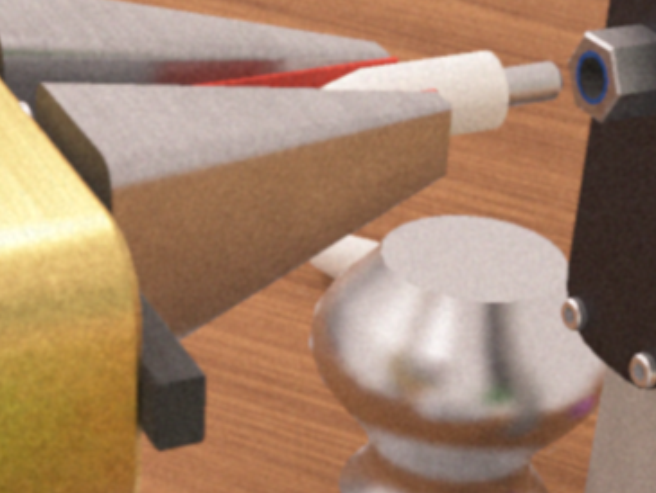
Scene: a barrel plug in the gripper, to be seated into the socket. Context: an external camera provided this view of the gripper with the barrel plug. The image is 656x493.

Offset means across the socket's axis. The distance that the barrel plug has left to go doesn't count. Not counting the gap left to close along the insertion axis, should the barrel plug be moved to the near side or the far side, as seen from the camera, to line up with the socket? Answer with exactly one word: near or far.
far

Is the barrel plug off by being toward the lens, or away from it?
Toward the lens, 0.7 mm.

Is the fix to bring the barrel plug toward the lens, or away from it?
Away from the lens, 0.7 mm.

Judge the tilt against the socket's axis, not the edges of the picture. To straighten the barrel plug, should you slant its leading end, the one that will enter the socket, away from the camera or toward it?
away
